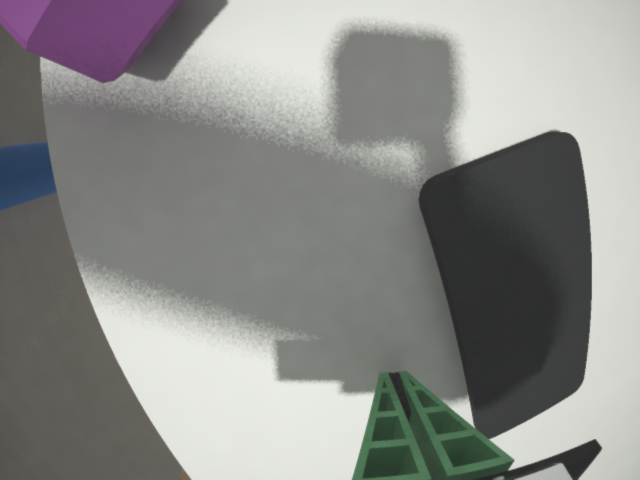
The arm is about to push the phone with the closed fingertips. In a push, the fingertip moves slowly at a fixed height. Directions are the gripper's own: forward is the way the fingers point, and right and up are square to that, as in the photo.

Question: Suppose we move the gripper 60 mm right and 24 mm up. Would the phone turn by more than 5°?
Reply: No.

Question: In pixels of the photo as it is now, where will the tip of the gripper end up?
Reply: [519, 325]

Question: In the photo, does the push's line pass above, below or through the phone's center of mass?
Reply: Through it

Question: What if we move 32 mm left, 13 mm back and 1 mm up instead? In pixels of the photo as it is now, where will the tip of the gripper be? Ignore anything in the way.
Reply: [319, 399]

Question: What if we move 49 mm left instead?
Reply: [282, 379]

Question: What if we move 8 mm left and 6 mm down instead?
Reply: [374, 388]

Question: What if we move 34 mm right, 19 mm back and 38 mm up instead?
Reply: [499, 325]

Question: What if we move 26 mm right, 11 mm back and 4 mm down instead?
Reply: [451, 396]

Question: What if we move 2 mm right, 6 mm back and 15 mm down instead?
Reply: [394, 410]
